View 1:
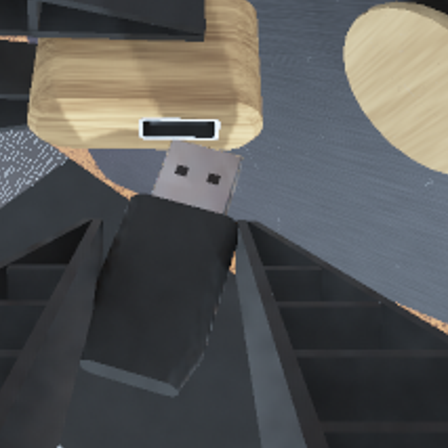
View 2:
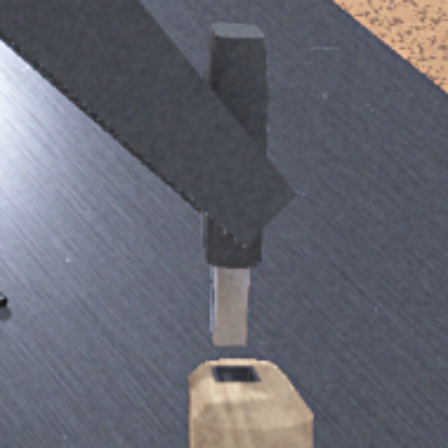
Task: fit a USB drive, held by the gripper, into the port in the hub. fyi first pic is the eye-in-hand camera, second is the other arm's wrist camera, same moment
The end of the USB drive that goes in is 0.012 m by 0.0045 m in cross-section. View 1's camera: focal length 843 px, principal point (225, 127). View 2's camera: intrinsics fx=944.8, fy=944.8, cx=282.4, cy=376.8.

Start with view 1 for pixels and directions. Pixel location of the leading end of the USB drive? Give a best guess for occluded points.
(207, 154)
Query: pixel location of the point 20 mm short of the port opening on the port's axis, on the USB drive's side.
(177, 233)
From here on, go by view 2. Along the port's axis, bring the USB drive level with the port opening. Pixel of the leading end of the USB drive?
(227, 368)
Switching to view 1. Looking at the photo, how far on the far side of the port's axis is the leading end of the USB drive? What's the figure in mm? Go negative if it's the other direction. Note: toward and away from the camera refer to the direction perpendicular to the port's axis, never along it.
-0.7
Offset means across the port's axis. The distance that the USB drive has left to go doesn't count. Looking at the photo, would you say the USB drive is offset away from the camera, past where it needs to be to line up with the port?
No
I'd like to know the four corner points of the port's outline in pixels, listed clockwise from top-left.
(142, 120), (215, 121), (214, 137), (143, 136)
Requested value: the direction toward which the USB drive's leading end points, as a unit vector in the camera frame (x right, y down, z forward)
[0.27, -0.78, 0.56]
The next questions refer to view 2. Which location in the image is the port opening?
(234, 374)
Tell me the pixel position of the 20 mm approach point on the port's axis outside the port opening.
(234, 223)
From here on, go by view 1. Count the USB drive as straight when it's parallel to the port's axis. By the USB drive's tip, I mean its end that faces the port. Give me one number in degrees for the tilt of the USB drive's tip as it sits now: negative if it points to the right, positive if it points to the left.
-17°
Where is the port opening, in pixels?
(179, 129)
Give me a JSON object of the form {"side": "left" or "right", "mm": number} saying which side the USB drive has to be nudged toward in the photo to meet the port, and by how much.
{"side": "left", "mm": 4.7}
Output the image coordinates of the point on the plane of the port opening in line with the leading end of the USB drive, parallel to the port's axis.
(207, 127)
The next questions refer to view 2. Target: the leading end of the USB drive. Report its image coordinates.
(227, 329)
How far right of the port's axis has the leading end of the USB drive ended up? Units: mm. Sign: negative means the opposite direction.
-1.0
